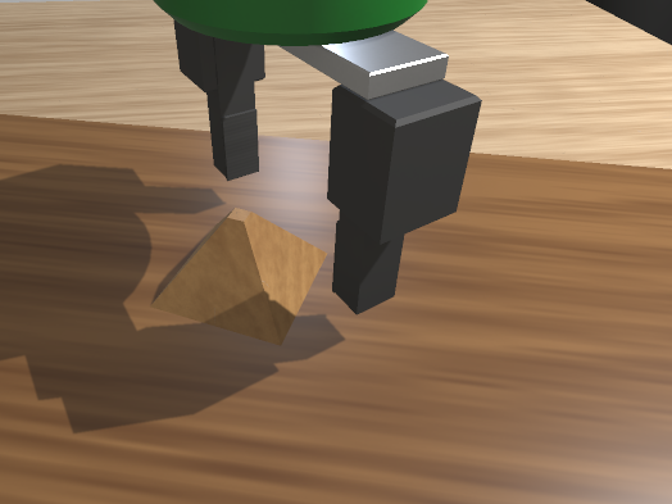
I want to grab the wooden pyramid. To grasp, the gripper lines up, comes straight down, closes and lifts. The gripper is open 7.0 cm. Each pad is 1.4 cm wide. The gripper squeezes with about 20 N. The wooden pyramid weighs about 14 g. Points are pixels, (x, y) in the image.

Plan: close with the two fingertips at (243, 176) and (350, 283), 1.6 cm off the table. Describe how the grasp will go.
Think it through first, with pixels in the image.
Way in: clear.
The fingers overlap it by 0.3 cm from their tips.
They meet a corner or a slope.
That's too steep for friction to hold.
Answer: It slips out of the fingers as they lift.
